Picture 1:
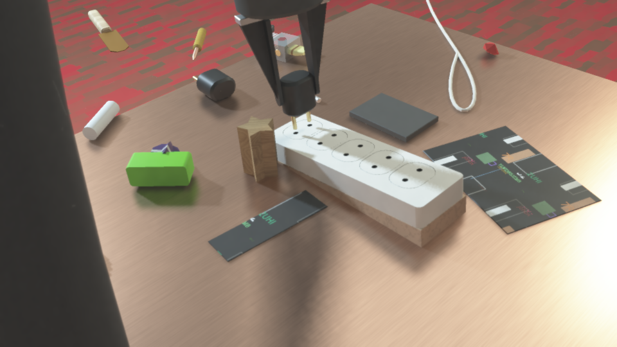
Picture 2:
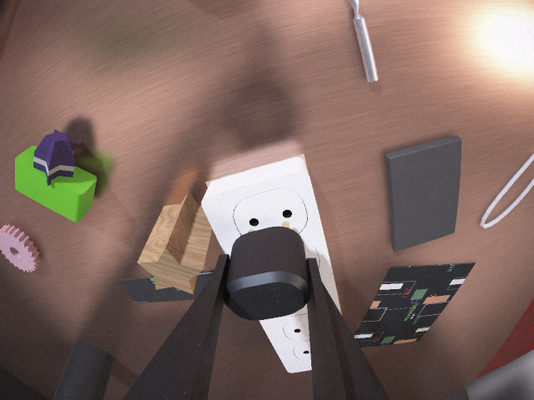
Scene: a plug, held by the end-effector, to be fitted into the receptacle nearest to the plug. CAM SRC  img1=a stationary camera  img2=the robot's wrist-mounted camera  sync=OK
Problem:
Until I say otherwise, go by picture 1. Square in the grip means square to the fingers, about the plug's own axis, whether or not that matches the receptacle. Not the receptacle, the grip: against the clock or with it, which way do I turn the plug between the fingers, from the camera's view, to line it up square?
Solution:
with

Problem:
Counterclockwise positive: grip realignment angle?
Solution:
-19.0°

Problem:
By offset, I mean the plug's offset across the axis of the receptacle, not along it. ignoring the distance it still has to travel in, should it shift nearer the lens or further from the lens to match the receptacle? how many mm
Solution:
further from the lens, 2.9 mm
